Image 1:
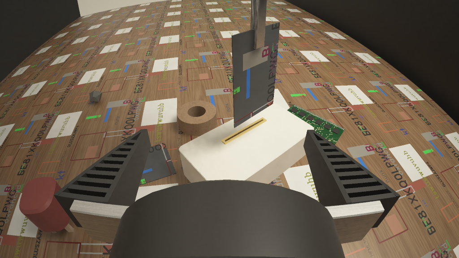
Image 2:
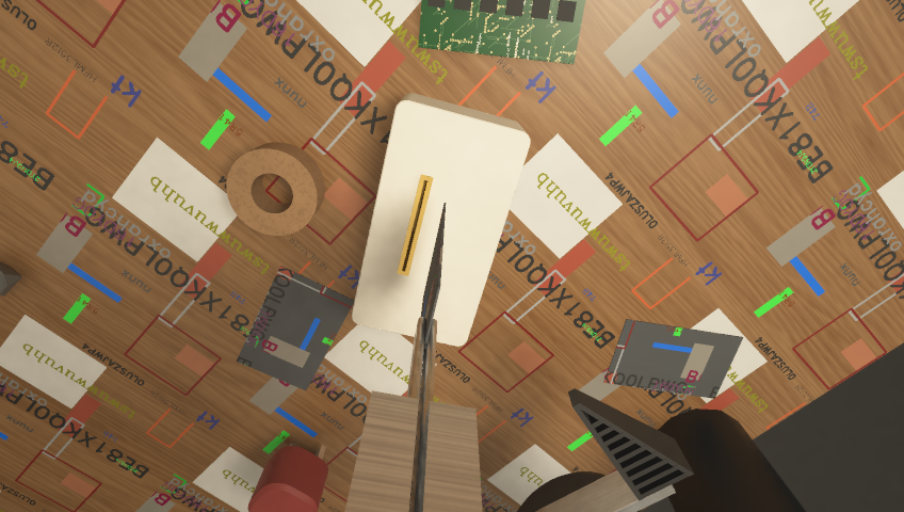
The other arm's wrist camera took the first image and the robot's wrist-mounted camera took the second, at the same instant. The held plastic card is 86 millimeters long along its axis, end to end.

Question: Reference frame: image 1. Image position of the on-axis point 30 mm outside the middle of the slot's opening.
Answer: (246, 106)
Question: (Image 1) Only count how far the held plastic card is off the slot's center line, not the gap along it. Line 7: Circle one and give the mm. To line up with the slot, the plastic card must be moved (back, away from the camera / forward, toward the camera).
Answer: Back, away from the camera, 8.7 mm
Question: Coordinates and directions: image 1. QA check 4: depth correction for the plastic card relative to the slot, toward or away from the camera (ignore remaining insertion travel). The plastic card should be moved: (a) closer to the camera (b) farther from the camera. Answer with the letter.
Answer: b
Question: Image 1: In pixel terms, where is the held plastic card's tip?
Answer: (254, 114)
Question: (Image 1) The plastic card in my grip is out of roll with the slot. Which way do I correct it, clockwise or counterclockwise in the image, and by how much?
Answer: Clockwise, by 2.4°.
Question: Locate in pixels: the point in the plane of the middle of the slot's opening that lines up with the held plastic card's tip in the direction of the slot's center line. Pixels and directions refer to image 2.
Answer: (435, 233)
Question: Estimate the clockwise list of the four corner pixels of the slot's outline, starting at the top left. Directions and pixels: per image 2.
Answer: (424, 181), (427, 182), (405, 270), (402, 269)
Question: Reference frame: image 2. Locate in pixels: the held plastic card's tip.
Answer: (434, 251)
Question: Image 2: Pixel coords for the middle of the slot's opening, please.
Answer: (414, 227)
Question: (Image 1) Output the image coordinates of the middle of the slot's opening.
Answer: (245, 129)
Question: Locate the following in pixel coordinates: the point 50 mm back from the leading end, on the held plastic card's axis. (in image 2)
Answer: (428, 301)
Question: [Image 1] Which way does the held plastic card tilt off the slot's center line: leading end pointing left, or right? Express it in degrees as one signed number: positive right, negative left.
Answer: 1.7
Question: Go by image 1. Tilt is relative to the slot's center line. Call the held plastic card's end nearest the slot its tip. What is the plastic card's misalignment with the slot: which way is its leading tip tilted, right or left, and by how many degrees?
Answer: Right, 1.7 degrees
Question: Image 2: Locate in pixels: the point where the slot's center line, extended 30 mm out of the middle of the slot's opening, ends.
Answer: (410, 247)
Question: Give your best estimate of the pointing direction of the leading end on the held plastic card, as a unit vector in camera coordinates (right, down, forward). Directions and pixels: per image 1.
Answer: [0.03, 0.73, 0.68]
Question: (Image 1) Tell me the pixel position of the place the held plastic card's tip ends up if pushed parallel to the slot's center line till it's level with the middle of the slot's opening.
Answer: (252, 135)
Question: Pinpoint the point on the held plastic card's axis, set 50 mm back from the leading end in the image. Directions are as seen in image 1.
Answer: (256, 68)
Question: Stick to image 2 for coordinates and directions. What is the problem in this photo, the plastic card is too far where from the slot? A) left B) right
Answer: B
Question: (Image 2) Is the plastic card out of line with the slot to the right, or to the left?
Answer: right
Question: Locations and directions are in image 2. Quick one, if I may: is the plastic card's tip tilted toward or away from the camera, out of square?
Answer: Toward
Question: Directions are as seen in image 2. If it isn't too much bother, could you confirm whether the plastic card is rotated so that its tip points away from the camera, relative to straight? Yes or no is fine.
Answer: No
